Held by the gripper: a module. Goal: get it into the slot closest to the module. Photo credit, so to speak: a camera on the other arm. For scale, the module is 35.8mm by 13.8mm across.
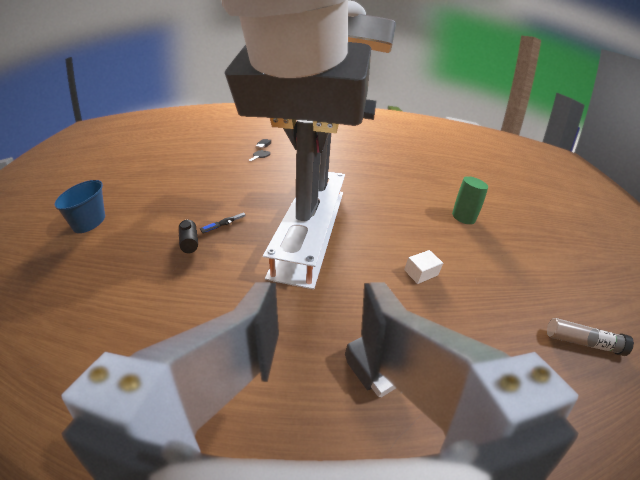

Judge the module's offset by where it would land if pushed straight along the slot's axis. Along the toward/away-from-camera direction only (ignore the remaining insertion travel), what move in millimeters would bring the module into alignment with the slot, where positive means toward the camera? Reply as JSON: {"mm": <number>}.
{"mm": -11}
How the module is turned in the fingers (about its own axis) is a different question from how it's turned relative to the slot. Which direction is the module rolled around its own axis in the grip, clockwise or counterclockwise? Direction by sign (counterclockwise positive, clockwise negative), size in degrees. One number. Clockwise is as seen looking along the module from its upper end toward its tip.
-4
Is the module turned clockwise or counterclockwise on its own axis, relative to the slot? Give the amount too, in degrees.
4° clockwise
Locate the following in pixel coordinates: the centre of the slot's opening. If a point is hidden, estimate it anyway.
[309, 206]
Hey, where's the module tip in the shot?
[306, 210]
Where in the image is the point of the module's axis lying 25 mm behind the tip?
[307, 187]
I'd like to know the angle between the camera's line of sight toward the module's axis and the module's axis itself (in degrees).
58
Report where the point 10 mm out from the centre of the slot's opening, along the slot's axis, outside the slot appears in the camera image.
[309, 197]
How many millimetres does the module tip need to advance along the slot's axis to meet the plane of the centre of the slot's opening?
2 mm
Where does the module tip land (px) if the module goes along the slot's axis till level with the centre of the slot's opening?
[306, 212]
